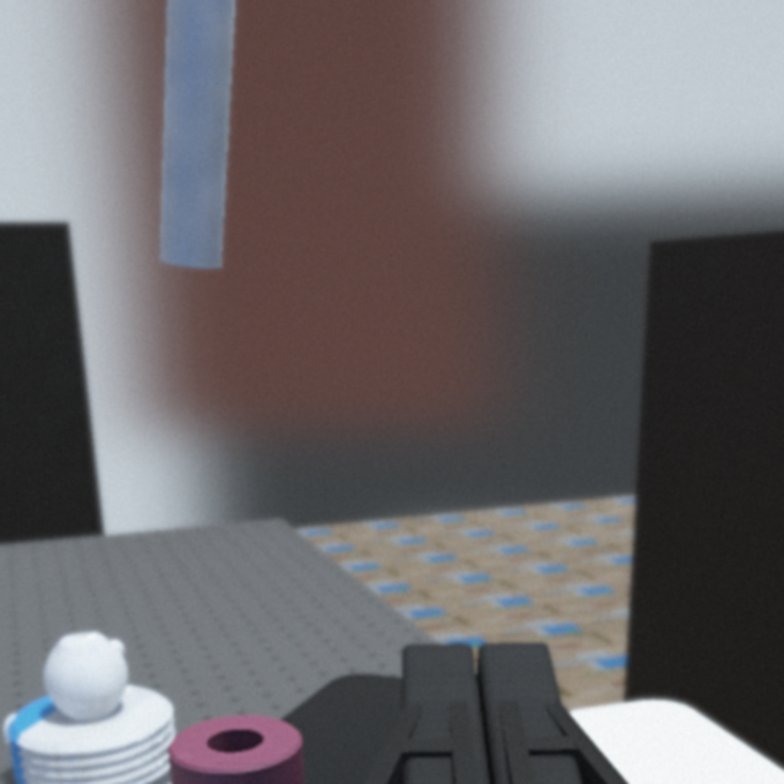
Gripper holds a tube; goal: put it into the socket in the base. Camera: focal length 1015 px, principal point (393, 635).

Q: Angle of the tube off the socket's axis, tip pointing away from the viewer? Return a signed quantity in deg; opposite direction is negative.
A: 8
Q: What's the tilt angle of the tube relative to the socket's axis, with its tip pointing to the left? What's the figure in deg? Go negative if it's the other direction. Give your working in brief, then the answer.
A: Tip at (190, 263)
20 mm back along its center line: (200, 33)
If it were straight, that would be at (172, 35)
The difference has a component of 27.3 px to the right
At about 10.99 px/mm, that's 27.3 / 10.99 = 2.5 mm
Its tail end leans asin(2.5 / 20) = 7° that way, so its tip points to the left
=> 7
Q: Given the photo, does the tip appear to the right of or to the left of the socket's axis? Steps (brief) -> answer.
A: Tip at (190, 263), socket at (235, 740)
Gap along the axis ≈ 52.6 mm
Pushed straight in, it lands at (228, 743)
Its miss has a component of 6.8 px to the left
Scale that way ≈ 8.66 px/mm
Offset = 6.8 / 8.66 = 0.8 mm
=> left
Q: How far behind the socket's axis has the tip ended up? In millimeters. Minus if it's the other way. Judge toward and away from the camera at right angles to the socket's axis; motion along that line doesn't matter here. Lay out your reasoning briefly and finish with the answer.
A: Tip at (190, 263), socket at (235, 740)
Gap along the axis ≈ 52.6 mm
Pushed straight in, it lands at (228, 743)
Its miss has a component of 2.4 px toward the viewer
Scale that way ≈ 3.54 px/mm
Offset = 2.4 / 3.54 = 0.7 mm
=> -0.7
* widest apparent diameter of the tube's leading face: 61 px
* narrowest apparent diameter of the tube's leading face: 7 px
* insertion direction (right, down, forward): [0.02, 0.95, 0.32]
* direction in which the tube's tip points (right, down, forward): [-0.13, 0.90, 0.42]
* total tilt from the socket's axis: 11°
